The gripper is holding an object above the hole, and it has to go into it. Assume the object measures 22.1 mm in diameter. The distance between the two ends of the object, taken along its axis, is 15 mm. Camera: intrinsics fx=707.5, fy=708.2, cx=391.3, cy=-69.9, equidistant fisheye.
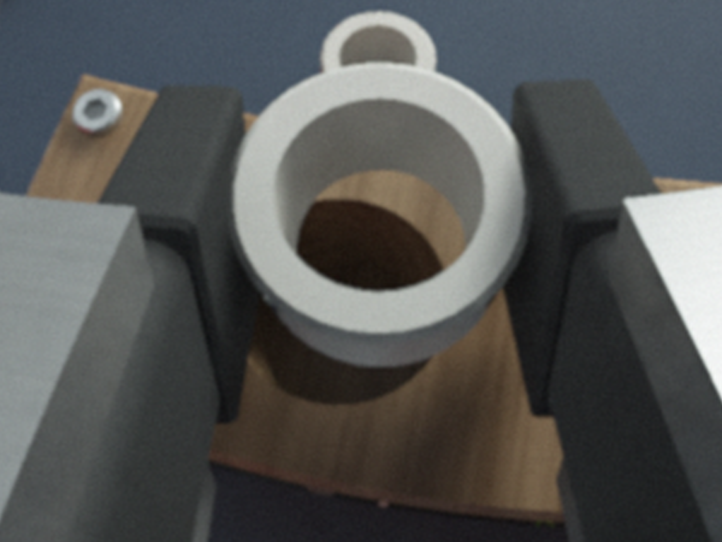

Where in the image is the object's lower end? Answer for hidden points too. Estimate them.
(380, 246)

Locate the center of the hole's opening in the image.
(337, 298)

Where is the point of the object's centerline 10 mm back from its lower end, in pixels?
(379, 210)

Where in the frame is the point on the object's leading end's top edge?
(381, 137)

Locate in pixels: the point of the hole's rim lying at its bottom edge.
(334, 405)

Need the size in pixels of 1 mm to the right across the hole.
9.9

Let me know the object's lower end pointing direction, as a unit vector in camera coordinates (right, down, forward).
[0.00, 0.67, 0.74]

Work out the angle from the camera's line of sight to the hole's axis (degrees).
14 degrees

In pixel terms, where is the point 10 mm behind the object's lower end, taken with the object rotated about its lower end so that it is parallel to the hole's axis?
(380, 207)

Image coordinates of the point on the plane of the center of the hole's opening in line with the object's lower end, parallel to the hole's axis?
(381, 276)

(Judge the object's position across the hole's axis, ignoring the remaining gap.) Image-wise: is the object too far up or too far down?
Too far up

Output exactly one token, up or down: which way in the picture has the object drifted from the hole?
up

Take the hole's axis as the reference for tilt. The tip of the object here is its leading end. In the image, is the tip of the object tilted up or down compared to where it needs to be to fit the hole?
up

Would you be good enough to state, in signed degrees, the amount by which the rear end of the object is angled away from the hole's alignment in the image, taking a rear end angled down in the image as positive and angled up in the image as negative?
+2°

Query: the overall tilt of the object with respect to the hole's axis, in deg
2 degrees
